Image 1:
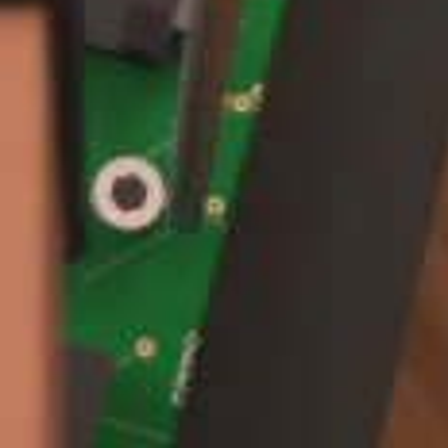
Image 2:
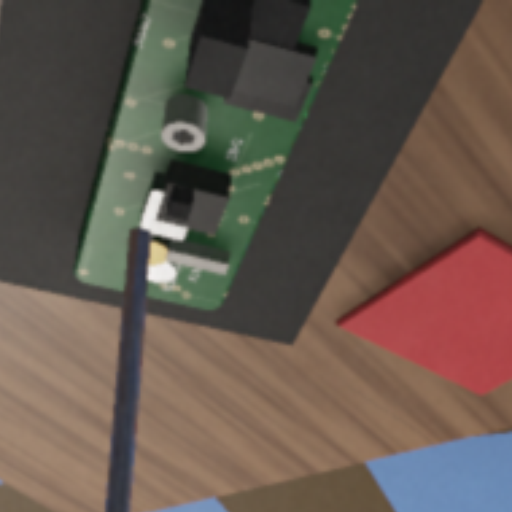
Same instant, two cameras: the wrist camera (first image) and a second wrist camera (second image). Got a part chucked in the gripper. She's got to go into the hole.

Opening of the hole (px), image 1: (128, 192)
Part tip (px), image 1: (183, 216)
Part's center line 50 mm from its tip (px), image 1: (211, 33)
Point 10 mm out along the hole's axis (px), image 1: (132, 180)
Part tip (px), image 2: (140, 231)
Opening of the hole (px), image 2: (183, 137)
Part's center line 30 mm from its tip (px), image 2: (123, 443)
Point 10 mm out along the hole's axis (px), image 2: (176, 196)
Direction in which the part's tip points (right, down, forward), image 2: [0.04, -0.98, 0.22]
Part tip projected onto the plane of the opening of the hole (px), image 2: (154, 117)
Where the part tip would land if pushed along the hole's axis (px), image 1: (172, 237)

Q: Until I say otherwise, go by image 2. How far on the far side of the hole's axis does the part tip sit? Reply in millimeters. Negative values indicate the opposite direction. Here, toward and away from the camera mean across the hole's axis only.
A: -3.1

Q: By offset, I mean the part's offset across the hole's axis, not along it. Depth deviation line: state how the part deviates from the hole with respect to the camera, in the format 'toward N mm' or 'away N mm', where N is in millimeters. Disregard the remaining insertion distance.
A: toward 3.1 mm

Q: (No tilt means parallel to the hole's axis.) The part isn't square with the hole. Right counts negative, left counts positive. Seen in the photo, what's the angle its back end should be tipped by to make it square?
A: 2°

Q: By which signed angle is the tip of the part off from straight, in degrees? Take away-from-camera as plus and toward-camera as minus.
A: -8°

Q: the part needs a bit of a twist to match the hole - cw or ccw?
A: cw

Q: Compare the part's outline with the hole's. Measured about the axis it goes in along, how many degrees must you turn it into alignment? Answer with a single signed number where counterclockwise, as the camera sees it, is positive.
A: -18 degrees
